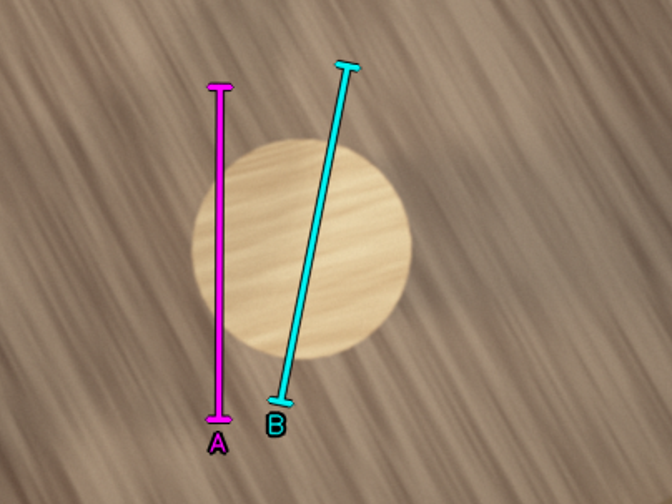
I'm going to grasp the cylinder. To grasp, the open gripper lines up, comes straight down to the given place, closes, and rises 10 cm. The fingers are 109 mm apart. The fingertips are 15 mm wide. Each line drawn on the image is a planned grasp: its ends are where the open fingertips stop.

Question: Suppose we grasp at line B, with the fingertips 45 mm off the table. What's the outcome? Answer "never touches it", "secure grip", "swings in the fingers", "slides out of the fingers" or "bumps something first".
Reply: secure grip
